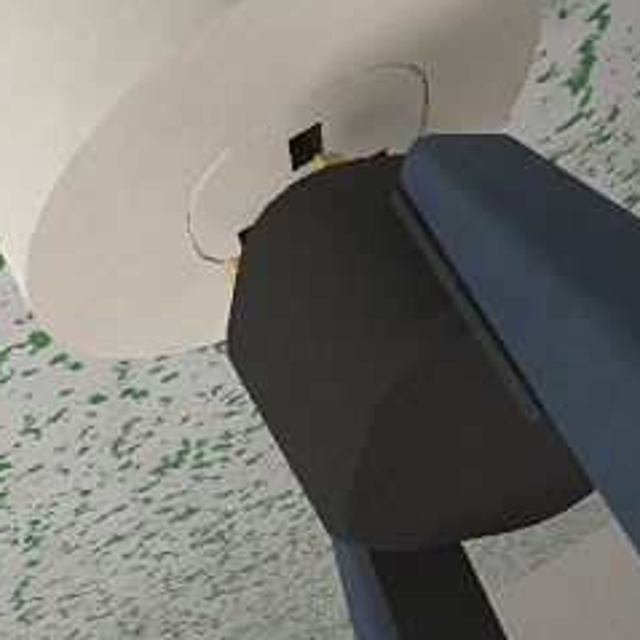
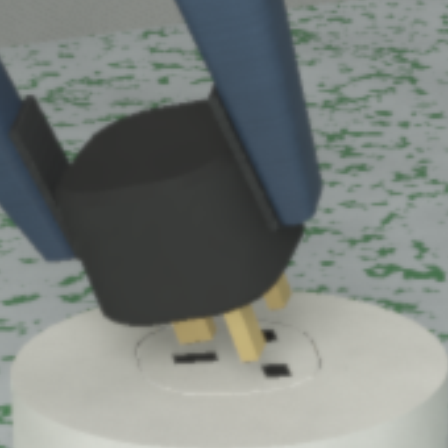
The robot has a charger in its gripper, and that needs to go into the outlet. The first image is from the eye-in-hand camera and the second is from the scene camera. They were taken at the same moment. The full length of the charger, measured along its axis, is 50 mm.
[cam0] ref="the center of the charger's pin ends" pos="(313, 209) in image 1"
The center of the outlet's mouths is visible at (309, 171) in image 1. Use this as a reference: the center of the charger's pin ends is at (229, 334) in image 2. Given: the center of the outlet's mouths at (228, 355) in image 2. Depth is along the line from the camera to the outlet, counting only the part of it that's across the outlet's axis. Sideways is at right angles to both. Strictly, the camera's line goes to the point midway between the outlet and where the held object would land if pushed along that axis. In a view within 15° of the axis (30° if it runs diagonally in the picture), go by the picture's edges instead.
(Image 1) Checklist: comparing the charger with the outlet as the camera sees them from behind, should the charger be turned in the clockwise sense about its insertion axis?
No
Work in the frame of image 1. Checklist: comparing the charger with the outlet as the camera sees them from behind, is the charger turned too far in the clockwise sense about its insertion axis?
Yes
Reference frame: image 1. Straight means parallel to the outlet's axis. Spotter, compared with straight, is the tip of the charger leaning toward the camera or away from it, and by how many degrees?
Away from the camera, 19°
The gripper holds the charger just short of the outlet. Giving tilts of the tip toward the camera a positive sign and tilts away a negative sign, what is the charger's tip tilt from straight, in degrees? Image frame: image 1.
-19°
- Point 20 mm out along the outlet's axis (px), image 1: (383, 258)
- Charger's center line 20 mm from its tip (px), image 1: (376, 285)
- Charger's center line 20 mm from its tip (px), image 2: (201, 259)
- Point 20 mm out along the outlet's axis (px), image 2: (226, 273)
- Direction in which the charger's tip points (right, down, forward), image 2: [0.25, 0.86, 0.45]
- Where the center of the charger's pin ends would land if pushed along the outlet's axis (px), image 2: (230, 361)
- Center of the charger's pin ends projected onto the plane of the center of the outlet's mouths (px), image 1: (290, 181)
